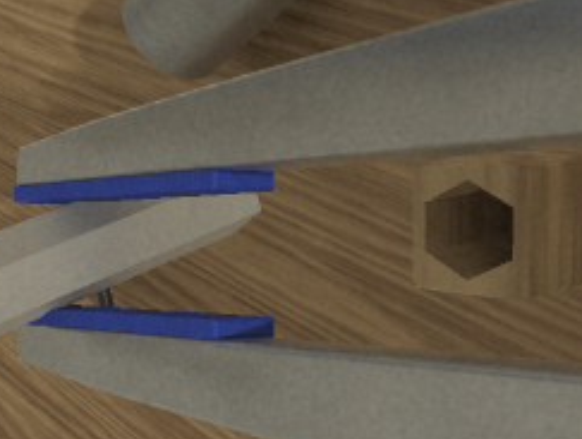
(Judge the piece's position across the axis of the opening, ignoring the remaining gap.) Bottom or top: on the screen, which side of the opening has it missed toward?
top
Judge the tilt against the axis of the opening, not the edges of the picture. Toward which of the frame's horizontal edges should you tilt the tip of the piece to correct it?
Toward the bottom edge
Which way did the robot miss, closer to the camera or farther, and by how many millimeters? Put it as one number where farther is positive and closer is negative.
+25.2 mm
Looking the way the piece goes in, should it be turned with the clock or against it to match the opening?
With it
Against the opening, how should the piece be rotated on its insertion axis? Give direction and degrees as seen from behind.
Clockwise 6°
